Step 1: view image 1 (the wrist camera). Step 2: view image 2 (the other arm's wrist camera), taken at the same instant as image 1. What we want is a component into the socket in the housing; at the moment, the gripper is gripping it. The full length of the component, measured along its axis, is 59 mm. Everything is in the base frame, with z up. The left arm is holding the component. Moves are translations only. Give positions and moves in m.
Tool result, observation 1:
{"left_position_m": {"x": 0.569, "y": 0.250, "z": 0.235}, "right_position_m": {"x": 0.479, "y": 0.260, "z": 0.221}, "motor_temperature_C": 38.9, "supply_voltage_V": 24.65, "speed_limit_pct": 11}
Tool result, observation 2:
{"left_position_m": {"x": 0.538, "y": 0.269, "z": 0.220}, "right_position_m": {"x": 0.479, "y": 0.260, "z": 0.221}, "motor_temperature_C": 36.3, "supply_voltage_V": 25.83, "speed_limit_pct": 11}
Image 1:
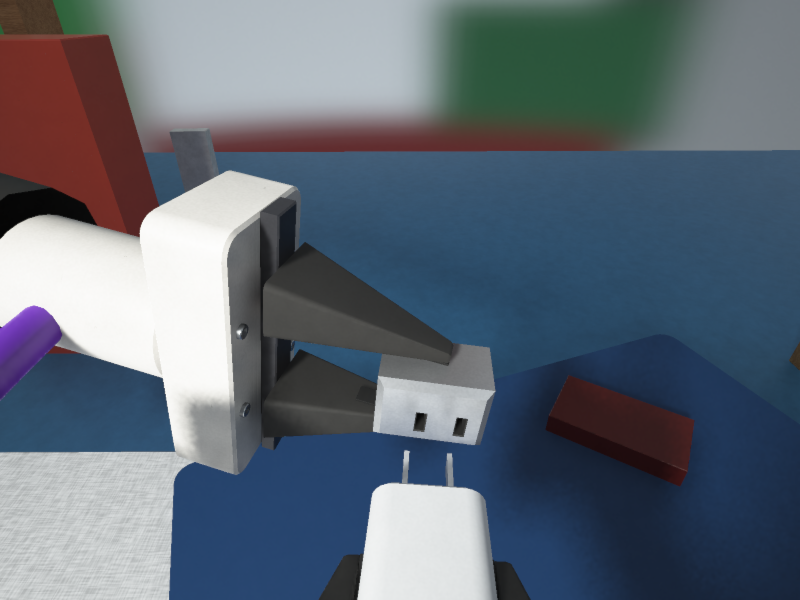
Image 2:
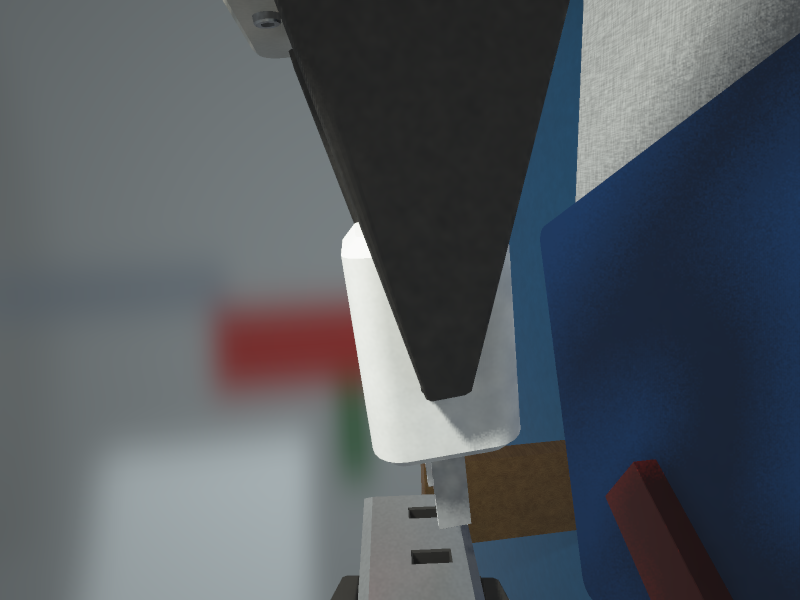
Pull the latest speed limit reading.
11%
